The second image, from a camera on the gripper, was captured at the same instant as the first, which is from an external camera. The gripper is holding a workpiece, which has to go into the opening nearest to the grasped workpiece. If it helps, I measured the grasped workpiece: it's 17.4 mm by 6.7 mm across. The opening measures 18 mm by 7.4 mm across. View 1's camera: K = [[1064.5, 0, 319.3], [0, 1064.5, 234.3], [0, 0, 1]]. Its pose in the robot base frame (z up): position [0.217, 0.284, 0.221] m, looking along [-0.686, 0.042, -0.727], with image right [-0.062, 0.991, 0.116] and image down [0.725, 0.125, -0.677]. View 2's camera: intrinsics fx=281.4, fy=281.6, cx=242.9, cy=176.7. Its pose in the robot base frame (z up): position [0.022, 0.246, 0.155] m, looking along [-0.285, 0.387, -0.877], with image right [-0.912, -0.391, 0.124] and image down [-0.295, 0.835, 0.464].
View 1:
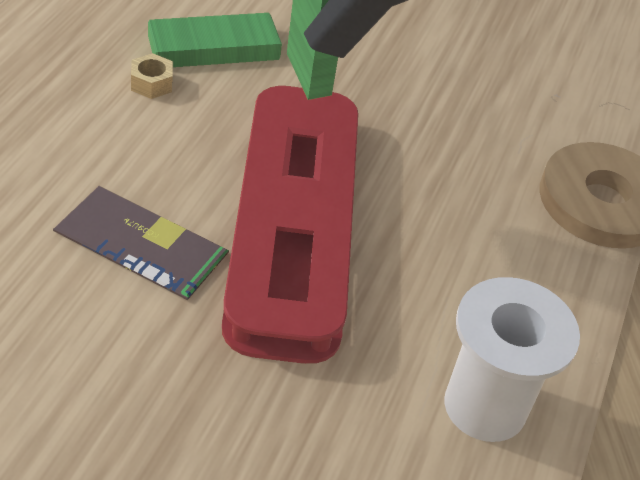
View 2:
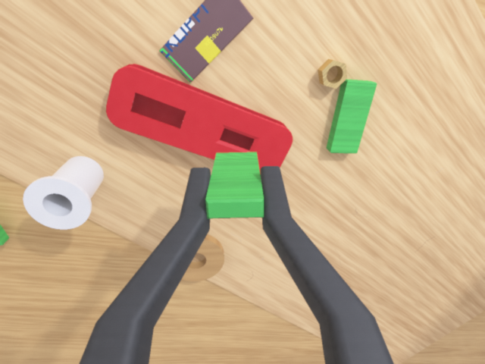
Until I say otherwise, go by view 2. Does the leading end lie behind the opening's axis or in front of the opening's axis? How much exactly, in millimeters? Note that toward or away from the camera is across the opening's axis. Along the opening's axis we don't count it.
4.1 mm in front
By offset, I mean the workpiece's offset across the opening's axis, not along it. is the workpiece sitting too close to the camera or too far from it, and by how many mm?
too close to the camera, 4.1 mm
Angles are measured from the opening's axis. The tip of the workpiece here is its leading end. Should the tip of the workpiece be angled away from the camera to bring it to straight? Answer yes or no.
no
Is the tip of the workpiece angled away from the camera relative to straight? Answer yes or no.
yes
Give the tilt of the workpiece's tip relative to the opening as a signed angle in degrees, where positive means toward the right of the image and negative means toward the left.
+5.8°
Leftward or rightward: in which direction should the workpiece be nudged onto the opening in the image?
Rightward
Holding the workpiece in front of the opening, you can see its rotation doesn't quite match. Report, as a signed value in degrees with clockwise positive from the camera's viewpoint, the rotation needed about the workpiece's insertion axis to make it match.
+24.1 degrees
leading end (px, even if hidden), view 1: (308, 75)
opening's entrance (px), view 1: (303, 153)
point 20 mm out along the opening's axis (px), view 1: (311, 100)
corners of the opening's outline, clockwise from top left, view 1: (293, 131), (317, 134), (313, 176), (288, 172)
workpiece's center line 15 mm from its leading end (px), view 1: (314, 34)
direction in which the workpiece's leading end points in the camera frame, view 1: [-0.11, 0.58, 0.81]
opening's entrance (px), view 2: (237, 140)
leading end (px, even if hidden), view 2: (236, 159)
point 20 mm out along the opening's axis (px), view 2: (241, 154)
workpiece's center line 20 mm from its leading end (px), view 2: (236, 178)
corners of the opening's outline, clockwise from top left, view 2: (224, 128), (255, 139), (249, 151), (219, 140)
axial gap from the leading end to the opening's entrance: 32.1 mm
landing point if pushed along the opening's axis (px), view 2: (230, 134)
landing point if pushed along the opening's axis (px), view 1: (296, 163)
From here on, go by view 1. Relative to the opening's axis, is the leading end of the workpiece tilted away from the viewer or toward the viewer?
away
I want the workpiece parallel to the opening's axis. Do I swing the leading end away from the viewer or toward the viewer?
toward
